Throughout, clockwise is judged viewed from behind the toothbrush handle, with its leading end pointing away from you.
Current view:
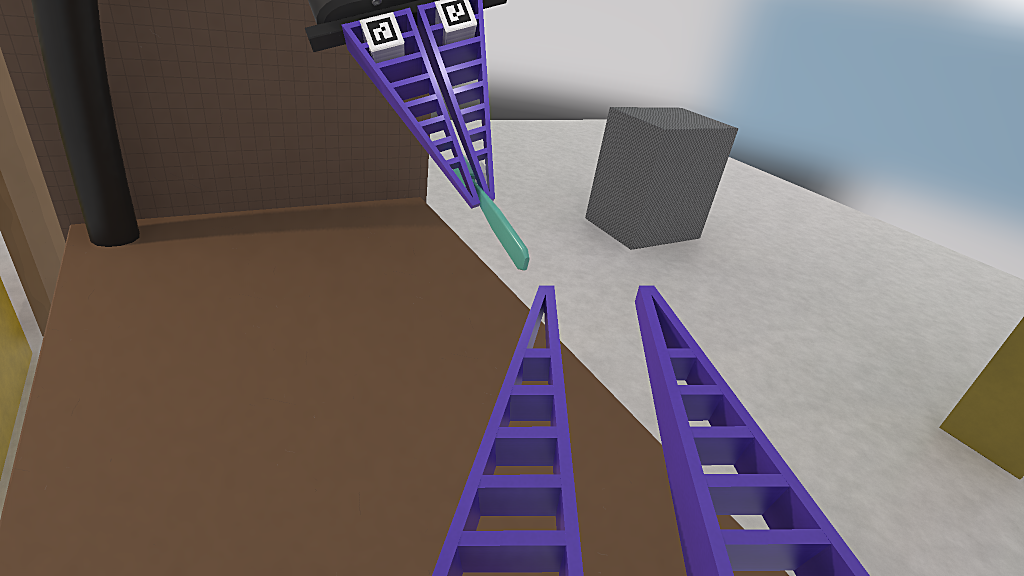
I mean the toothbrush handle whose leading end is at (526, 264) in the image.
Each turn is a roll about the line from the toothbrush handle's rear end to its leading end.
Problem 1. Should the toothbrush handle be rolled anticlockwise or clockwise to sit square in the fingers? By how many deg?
clockwise, 18°

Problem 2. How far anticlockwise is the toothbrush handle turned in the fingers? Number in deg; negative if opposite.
18
